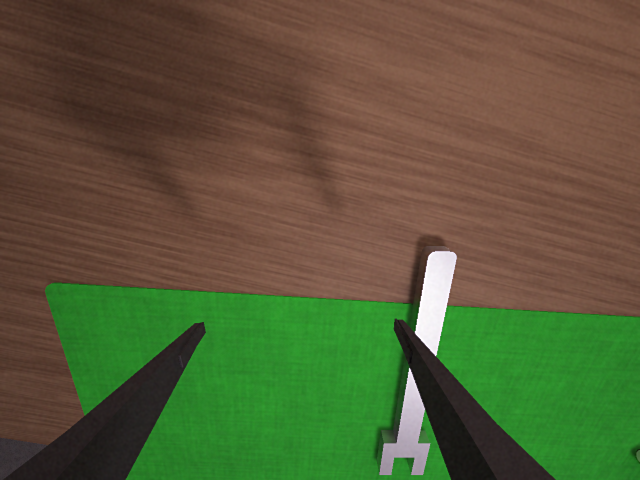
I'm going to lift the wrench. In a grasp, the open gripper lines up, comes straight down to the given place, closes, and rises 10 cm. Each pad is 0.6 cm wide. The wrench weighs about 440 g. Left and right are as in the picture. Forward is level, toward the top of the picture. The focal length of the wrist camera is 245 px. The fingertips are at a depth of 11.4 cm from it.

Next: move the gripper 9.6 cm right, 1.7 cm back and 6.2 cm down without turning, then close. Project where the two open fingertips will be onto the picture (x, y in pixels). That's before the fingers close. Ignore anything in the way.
(377, 290) and (498, 288)

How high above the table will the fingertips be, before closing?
0.5 cm

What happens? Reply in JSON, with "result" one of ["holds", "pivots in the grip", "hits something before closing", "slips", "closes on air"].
{"result": "pivots in the grip"}
